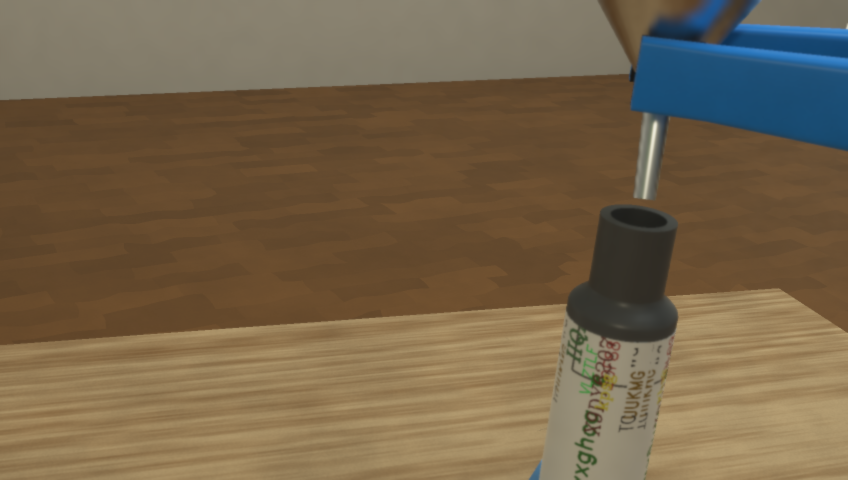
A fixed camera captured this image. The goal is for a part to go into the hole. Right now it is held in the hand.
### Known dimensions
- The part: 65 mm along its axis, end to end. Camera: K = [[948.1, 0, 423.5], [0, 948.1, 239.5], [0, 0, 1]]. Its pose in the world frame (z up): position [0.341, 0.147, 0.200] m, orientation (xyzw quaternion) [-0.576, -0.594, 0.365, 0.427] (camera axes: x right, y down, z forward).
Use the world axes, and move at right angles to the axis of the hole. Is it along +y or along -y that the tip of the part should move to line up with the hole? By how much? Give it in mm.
0 mm
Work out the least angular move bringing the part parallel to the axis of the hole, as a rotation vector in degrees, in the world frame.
[3, 18, 0]
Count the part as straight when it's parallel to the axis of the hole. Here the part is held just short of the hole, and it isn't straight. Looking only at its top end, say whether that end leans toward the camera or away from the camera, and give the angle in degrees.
Away from the camera, 18°
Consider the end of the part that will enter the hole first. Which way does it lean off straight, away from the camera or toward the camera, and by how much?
Toward the camera, 18°
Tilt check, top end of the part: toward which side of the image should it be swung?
Right
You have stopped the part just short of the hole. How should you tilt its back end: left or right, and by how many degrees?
Right, 2°
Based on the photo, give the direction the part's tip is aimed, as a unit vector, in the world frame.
[0.30, -0.05, -0.95]
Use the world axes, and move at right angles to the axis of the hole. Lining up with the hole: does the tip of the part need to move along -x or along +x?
-x
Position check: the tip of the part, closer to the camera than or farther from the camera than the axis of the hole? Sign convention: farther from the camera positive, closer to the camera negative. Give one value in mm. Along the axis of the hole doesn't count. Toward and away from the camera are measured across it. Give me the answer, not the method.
-3
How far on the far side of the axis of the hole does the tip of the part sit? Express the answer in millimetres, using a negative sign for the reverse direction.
-3
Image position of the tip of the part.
[644, 199]
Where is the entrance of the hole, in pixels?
[638, 217]
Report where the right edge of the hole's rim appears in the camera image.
[667, 222]
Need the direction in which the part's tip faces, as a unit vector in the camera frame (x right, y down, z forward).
[-0.13, 0.99, 0.07]
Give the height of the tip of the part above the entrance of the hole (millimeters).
6
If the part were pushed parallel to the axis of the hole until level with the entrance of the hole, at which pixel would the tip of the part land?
[640, 221]
